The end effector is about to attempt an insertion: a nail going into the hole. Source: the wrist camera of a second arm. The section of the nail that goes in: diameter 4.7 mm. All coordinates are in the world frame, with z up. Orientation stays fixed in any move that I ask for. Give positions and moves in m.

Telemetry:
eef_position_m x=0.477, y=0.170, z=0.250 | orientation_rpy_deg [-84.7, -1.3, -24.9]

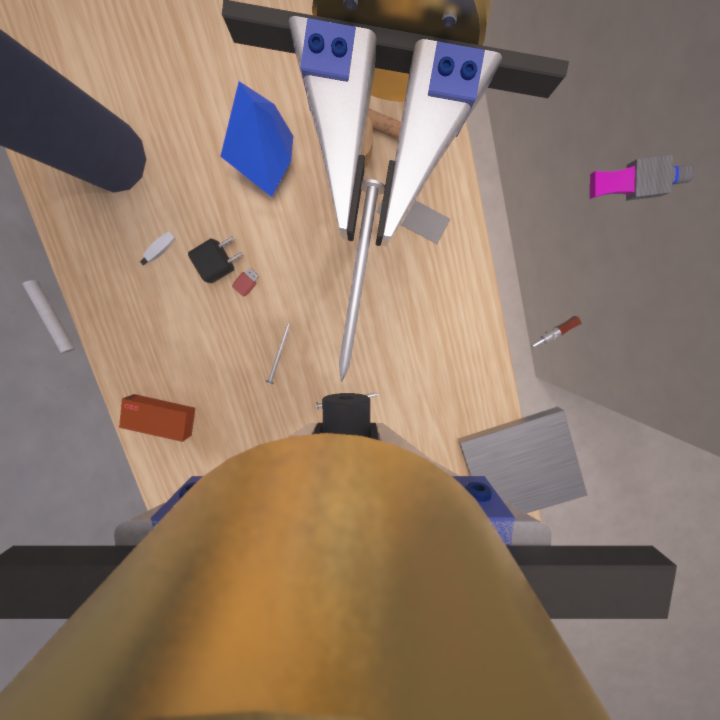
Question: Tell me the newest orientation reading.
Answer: [-84.7, -1.3, -24.9]
